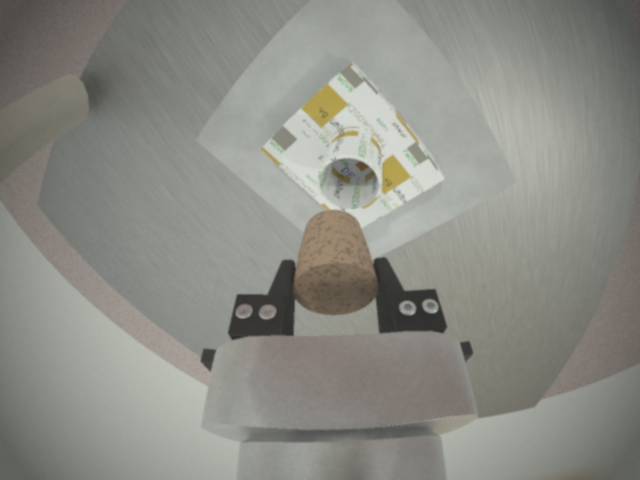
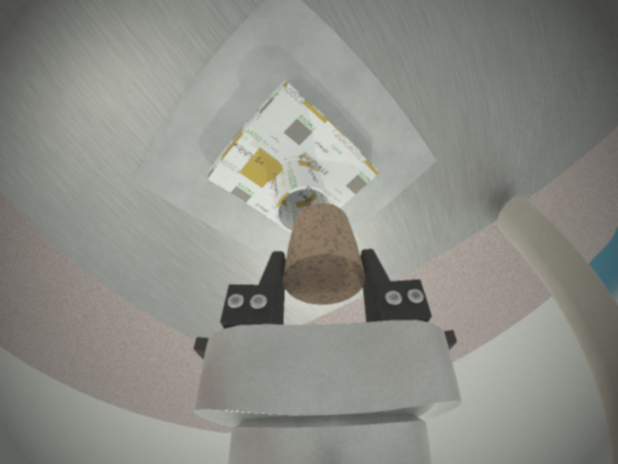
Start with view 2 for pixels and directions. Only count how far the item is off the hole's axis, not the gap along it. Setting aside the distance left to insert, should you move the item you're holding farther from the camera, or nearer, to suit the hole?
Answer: Farther
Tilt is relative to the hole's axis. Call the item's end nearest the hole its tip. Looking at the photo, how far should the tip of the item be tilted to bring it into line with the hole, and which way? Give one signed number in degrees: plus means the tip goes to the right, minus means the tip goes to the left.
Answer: -11°
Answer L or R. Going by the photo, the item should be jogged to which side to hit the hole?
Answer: L
